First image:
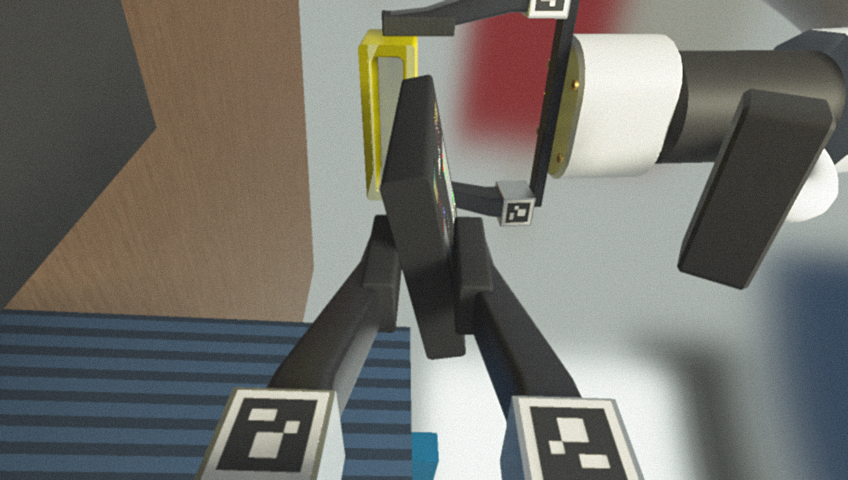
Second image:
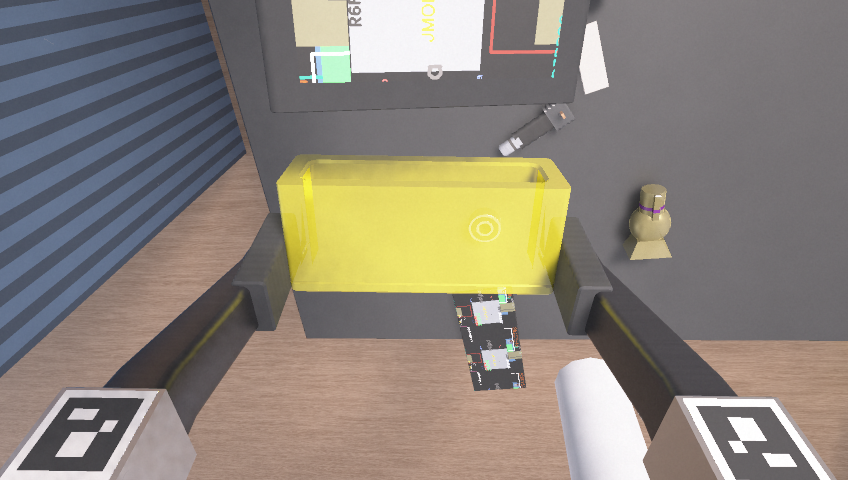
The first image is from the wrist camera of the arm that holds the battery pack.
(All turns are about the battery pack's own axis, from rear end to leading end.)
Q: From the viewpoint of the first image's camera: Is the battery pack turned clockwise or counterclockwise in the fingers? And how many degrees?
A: Counterclockwise, 12 deg
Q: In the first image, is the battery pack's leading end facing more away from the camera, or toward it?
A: Away
